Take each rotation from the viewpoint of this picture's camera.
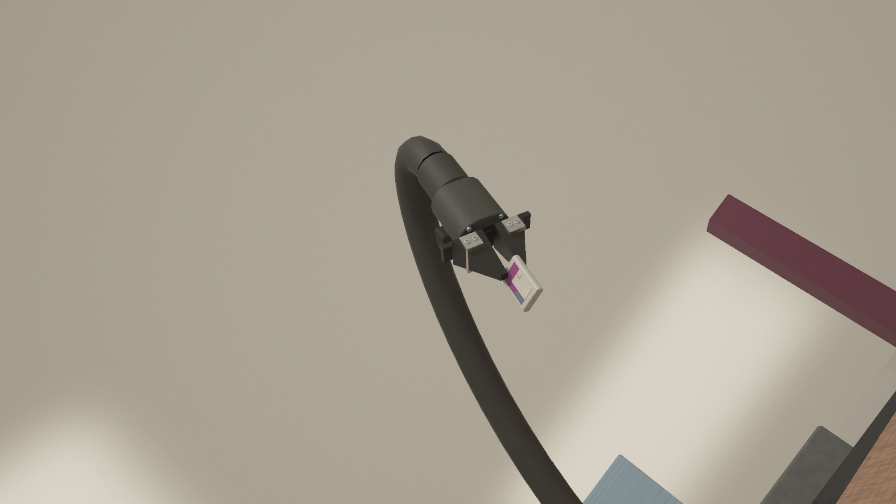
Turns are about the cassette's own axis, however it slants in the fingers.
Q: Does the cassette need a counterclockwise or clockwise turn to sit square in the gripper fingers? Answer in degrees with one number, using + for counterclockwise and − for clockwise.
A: 29

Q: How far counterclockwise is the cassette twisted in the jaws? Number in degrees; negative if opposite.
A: -29
